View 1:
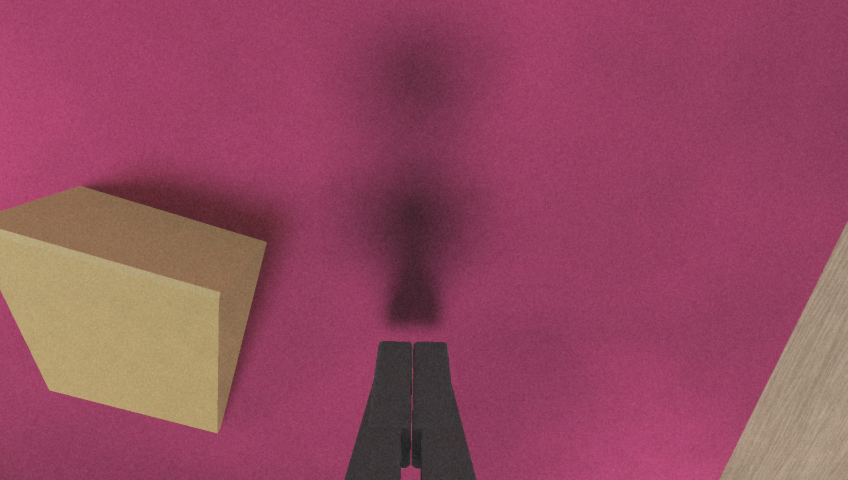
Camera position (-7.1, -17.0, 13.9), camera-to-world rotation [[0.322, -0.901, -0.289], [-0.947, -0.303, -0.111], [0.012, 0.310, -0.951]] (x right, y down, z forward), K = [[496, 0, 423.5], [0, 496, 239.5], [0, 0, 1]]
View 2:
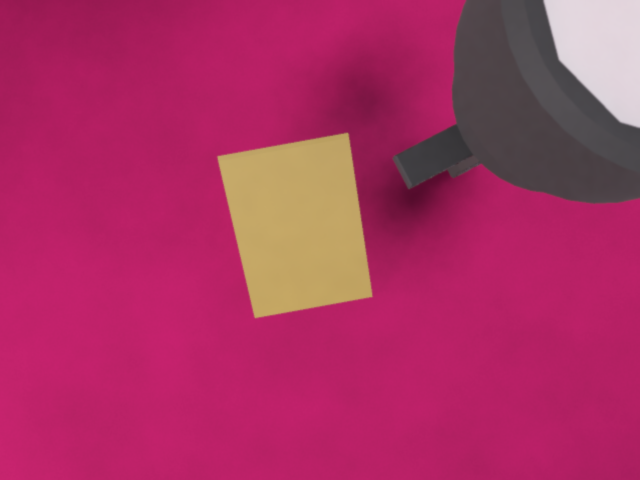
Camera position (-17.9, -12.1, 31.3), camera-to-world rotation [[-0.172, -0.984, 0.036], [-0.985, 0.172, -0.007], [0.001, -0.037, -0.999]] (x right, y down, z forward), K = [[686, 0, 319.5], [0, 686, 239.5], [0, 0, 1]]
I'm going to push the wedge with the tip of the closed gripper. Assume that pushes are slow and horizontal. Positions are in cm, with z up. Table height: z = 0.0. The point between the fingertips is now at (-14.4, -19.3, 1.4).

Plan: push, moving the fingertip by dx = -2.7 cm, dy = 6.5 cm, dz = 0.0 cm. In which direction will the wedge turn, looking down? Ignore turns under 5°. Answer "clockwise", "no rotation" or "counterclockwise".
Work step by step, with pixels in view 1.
The push goes from (412, 358) to (169, 373).
In view 1, it goes mostly left.
The center of mass is at (139, 307). Projected to the push's height, it's at (136, 310).
The push's line passes below the center of mass.
Pushing left, below the center of mass, turns it clockwise.
Answer: clockwise

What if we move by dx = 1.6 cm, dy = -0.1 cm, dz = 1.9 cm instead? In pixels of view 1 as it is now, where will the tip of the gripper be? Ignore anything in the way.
(435, 346)
